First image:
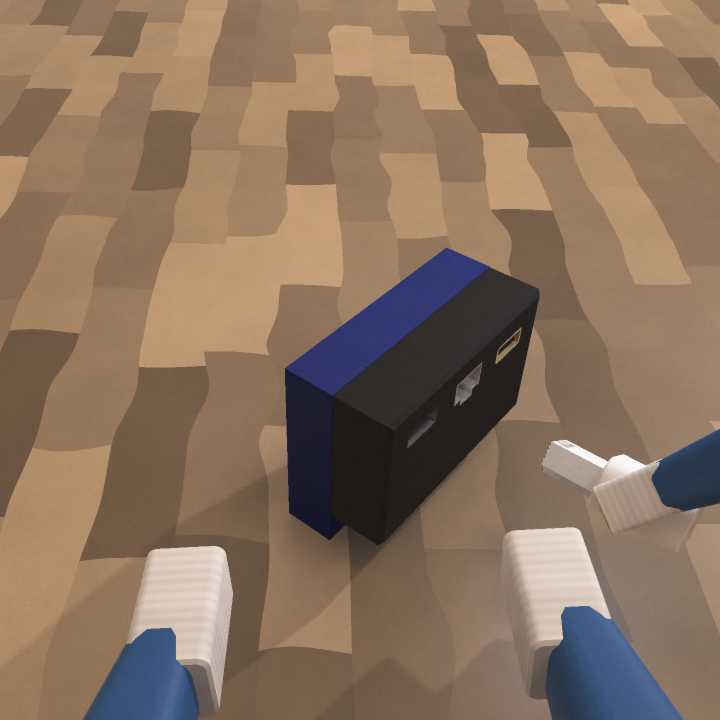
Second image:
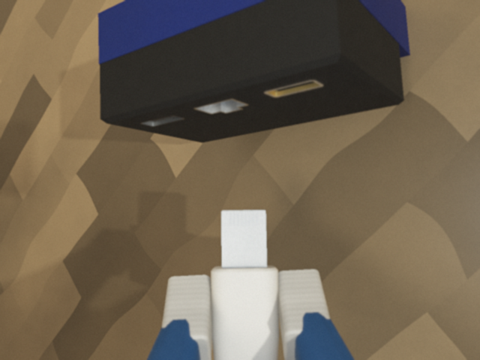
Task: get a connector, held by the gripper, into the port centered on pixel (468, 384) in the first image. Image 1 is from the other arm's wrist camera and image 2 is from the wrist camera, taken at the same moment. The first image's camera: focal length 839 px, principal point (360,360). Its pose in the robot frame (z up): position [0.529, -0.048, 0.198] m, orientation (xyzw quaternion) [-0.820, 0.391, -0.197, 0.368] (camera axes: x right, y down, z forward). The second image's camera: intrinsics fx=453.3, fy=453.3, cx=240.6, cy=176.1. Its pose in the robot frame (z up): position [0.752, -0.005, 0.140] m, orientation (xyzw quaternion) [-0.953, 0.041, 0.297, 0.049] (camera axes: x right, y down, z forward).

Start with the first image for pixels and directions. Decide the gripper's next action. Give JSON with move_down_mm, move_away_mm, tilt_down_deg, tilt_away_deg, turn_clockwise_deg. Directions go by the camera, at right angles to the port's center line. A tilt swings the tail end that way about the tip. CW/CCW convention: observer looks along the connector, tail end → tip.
{"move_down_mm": -5.4, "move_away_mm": -5.6, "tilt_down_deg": 0, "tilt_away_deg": 2, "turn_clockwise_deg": -35}
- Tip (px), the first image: (553,451)
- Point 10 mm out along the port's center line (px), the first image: (499,400)
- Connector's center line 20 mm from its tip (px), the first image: (623,489)
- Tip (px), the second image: (243,210)
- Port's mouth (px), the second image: (221,106)
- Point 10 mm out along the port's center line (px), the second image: (222,143)
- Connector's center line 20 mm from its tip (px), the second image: (244,286)
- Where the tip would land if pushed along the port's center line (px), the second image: (238,112)
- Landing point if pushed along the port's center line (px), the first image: (464,404)
